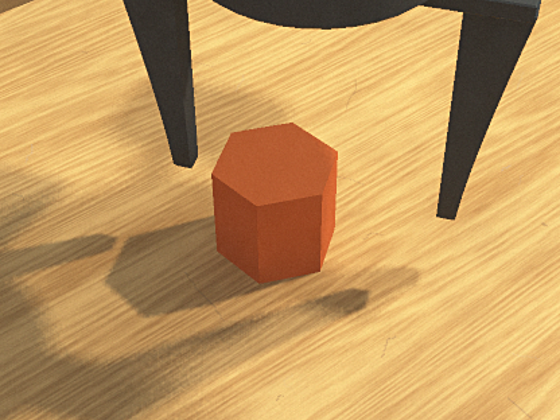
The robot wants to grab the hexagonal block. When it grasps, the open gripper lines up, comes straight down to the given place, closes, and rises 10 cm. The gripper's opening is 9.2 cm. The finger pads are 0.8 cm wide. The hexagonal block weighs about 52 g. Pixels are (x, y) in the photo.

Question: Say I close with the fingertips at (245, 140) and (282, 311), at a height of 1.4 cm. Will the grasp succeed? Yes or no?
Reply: Yes
